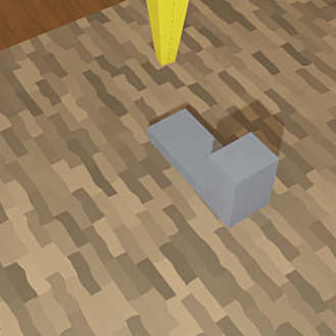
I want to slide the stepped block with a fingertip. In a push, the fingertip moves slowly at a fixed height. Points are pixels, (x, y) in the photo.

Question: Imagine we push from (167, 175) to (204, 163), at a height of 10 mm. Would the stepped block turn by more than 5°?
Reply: Yes.
